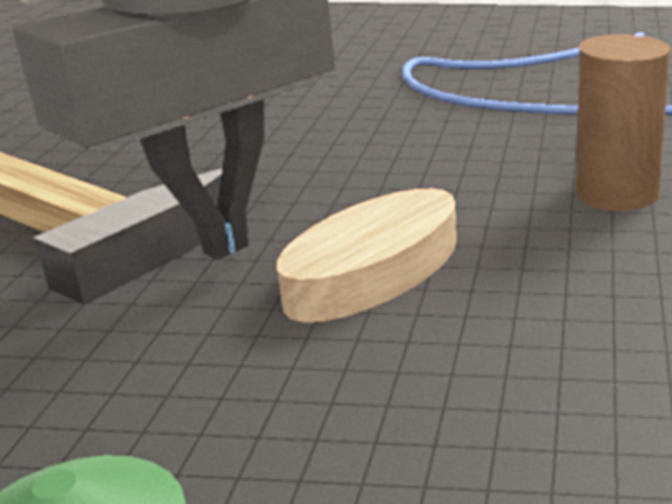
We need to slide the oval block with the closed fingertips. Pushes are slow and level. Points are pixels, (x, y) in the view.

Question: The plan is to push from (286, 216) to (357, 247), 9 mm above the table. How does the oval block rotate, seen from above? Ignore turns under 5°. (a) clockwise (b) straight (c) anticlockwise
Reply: b
